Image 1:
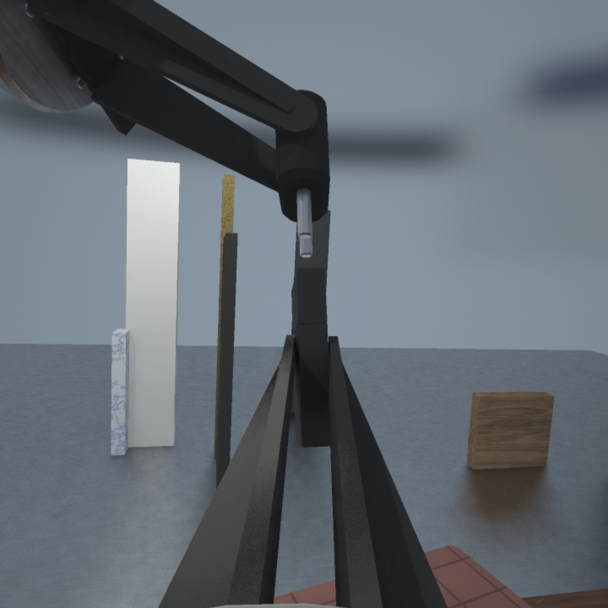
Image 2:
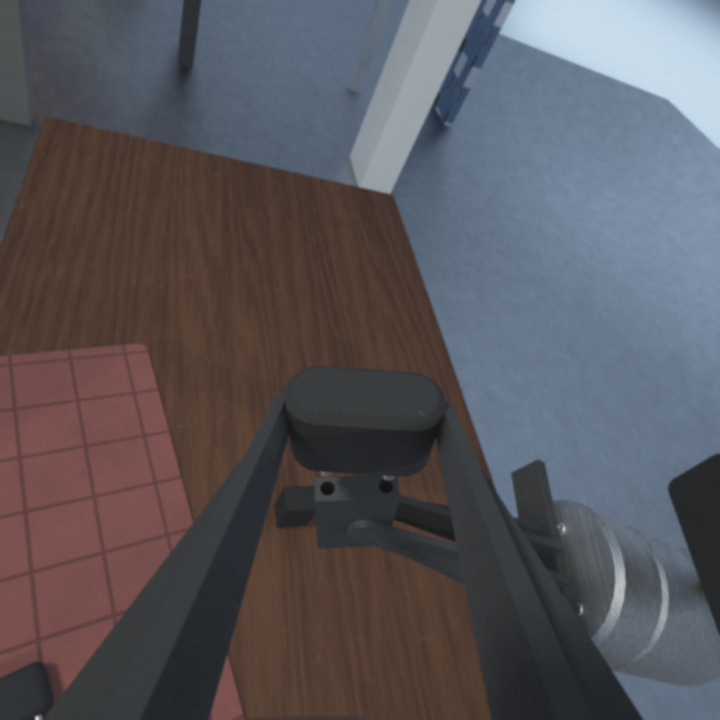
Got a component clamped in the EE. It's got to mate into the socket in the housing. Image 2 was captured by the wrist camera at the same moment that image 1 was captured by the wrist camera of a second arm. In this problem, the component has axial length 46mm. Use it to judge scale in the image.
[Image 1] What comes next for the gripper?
Turn the component 6 degrees anticlockwise, as seen from its rear end. Then guide it straight in.

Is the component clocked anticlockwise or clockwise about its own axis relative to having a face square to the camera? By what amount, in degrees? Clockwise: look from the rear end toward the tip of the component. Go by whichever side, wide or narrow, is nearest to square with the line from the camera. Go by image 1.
clockwise, 1 degree

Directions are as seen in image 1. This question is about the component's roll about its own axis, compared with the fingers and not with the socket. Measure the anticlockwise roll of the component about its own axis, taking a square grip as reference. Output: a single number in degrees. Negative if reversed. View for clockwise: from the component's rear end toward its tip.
-1

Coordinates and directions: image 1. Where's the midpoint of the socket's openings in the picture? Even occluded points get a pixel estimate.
[306, 279]

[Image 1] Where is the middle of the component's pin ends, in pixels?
[305, 246]

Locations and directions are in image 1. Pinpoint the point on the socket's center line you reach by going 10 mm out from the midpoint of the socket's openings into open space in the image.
[305, 250]

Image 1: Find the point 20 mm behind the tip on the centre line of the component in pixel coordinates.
[303, 190]

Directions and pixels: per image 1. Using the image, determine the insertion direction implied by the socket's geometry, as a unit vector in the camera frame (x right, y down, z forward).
[0.03, 0.98, -0.21]

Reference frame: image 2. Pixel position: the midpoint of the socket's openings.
[356, 487]

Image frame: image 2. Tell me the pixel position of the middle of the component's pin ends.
[357, 472]

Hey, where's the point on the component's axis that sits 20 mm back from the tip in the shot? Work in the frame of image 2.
[360, 442]

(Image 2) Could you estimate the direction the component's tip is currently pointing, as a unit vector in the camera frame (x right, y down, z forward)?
[-0.04, 0.59, 0.81]

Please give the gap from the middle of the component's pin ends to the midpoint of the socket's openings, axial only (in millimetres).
11.2 mm

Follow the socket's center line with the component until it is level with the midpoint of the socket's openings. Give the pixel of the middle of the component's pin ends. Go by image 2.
[356, 487]

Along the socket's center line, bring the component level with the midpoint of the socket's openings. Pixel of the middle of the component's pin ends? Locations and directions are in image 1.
[306, 279]
